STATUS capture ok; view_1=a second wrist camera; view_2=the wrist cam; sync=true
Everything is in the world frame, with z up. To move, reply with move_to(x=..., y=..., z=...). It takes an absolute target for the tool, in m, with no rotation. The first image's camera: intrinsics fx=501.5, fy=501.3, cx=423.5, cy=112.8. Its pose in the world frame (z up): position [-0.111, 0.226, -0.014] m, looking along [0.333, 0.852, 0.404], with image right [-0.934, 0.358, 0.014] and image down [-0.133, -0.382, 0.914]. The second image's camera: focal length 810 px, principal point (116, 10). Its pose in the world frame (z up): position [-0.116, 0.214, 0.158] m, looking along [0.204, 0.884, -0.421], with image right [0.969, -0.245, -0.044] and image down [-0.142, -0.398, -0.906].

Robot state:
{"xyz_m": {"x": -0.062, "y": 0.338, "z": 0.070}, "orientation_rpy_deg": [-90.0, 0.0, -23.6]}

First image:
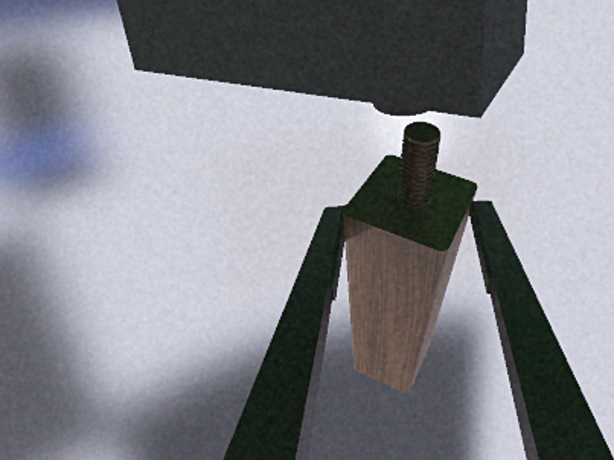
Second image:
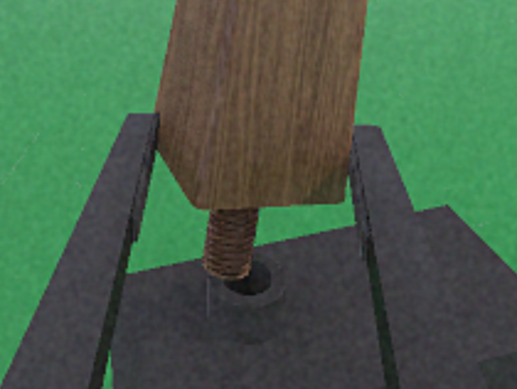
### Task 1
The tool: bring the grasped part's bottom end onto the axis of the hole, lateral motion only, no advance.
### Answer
move_to(x=-0.056, y=0.340, z=0.070)

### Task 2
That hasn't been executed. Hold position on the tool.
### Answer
move_to(x=-0.062, y=0.338, z=0.070)

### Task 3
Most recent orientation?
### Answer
[-90.0, 0.0, -23.6]
